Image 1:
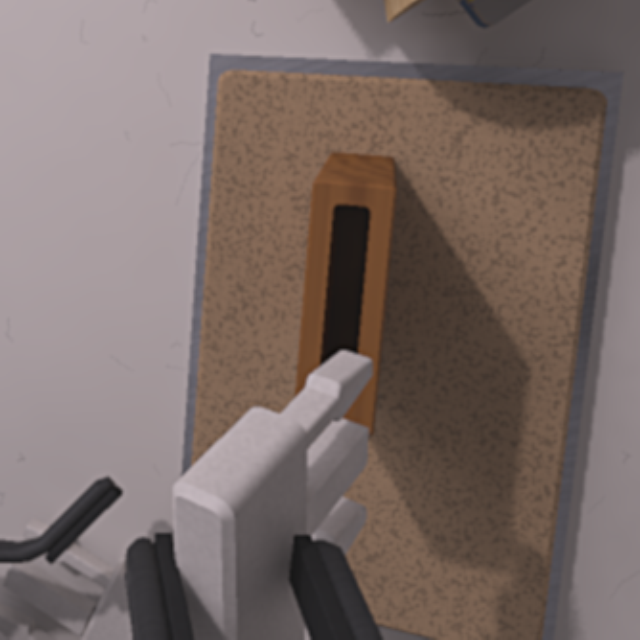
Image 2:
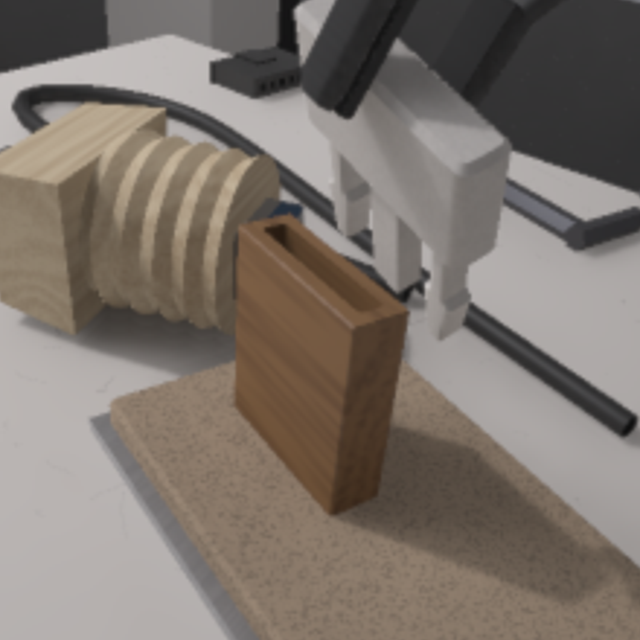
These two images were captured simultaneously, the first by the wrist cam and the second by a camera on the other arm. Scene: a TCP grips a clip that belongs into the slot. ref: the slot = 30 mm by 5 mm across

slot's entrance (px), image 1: (343,309)
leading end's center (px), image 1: (353,438)
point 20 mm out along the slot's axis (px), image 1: (335,351)
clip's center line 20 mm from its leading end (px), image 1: (283,522)
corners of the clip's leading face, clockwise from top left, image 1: (340,349), (372,359), (366,523), (335,510)
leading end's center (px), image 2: (397,275)
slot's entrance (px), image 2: (319,265)
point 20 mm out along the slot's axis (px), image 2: (330,150)
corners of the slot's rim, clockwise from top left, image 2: (260,228), (285,223), (385,306), (359,313)
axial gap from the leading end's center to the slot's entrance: 6.1 mm
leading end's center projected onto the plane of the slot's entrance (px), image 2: (391,308)
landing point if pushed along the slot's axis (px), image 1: (355,422)
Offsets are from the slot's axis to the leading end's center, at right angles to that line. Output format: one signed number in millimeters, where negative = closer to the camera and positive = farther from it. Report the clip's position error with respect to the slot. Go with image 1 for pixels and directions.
16.0
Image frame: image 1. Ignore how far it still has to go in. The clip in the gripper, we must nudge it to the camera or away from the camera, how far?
To the camera, 16.0 mm.
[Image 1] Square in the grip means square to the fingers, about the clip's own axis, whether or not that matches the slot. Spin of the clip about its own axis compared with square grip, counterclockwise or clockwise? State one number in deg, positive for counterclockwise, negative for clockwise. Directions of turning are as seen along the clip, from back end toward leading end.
+7.5
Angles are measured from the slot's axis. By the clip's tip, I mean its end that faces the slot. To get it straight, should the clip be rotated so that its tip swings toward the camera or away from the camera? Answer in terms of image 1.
Away from the camera
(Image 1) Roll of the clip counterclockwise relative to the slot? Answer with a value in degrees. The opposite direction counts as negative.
0.0
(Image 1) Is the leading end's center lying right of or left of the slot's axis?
right
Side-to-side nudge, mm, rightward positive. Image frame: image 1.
-3.5 mm
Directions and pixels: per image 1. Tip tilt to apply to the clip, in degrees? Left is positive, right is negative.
+19.8°
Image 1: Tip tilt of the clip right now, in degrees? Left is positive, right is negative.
-19.8°
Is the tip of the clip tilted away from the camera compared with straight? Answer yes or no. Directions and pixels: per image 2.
yes
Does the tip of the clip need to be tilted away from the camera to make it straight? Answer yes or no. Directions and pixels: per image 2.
no
